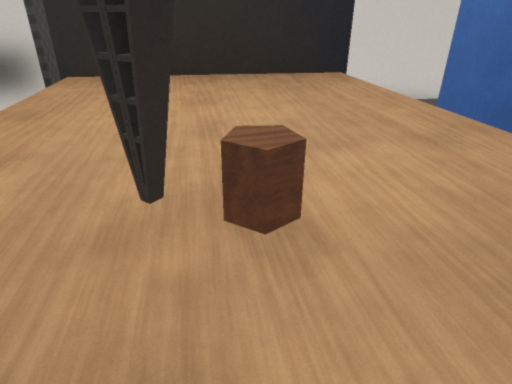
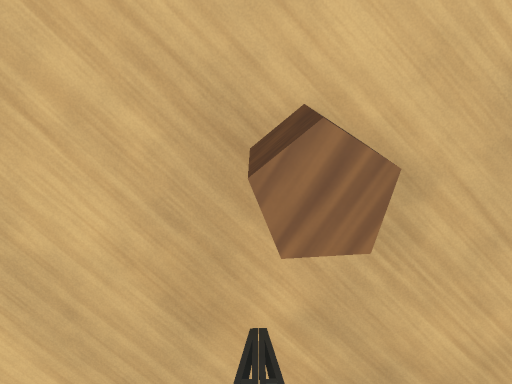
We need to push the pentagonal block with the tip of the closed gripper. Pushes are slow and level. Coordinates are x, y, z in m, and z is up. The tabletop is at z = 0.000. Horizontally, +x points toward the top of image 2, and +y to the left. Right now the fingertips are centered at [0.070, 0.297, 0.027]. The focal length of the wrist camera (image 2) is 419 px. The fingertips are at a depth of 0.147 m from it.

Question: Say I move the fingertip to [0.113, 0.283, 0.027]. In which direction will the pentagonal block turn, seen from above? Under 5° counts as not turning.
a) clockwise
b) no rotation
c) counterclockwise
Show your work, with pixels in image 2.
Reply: The push goes from [258, 337] to [303, 219].
In image 2, it goes mostly up.
The center of mass is at [314, 177]. Projected to the push's height, it's at [316, 181].
The push's line passes through the center of mass.
Pushing up, through the center of mass, slides it with almost no turn.
Answer: b
